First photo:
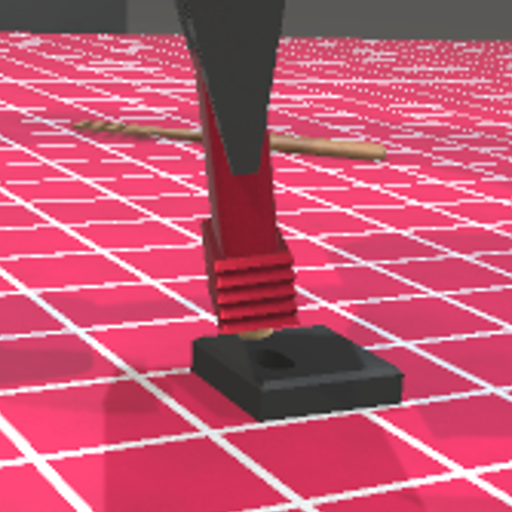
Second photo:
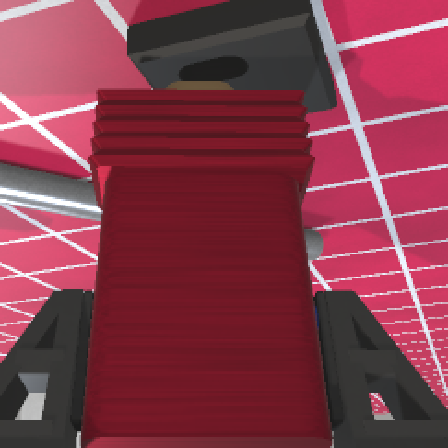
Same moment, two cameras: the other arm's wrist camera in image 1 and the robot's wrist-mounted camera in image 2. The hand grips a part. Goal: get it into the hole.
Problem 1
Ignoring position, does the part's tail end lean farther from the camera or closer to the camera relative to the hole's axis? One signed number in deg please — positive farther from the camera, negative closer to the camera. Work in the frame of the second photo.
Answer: -9
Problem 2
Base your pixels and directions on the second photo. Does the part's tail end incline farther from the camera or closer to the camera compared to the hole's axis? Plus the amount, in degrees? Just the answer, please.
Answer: 9° closer
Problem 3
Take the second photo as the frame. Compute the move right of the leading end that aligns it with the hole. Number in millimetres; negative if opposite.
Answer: 3.0
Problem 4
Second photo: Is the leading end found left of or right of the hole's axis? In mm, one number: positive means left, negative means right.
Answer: 3.0
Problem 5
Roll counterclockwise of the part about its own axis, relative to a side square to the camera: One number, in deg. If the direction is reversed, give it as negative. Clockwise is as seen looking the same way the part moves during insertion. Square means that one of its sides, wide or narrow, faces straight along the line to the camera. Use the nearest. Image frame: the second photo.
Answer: -2
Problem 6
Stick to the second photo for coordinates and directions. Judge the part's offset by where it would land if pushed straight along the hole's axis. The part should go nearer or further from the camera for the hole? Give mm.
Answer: Further, 4.9 mm.
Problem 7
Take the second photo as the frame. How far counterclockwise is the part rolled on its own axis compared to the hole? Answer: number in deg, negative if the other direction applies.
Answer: -20
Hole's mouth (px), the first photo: (270, 359)
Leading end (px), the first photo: (253, 328)
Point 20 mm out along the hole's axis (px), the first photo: (275, 272)
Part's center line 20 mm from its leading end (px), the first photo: (244, 240)
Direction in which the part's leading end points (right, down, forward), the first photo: [0.08, 0.91, 0.41]
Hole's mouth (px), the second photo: (213, 71)
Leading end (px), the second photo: (199, 94)
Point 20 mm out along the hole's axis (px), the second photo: (219, 162)
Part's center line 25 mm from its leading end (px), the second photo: (201, 212)
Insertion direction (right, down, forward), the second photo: [-0.04, -0.84, 0.54]
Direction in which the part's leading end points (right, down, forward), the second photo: [0.00, -0.75, 0.66]
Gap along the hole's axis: 8.1 mm
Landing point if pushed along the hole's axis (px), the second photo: (197, 58)
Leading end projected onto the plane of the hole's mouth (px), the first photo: (251, 363)
